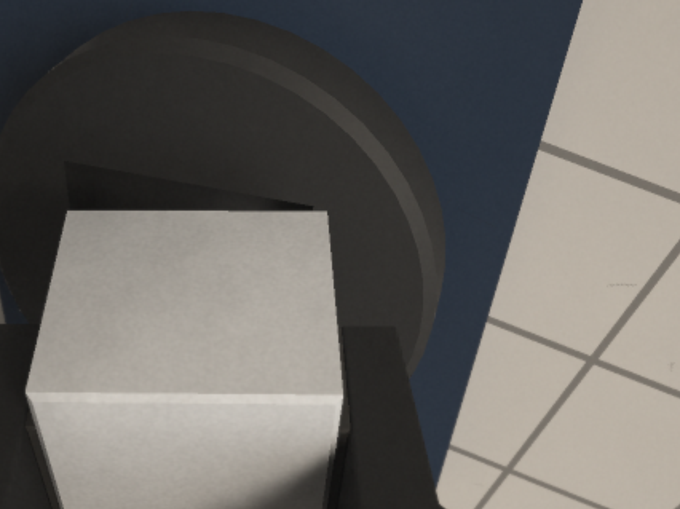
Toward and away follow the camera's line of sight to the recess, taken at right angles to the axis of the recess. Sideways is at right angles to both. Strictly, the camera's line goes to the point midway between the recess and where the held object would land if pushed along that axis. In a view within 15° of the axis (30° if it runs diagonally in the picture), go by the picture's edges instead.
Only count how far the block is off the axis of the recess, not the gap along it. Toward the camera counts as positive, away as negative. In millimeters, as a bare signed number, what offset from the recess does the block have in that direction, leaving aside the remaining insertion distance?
13.6
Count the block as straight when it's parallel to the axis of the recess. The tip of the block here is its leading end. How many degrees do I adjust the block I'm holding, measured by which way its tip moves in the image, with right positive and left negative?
18°
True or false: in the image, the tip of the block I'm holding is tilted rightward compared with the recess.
False
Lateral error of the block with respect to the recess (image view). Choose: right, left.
Right
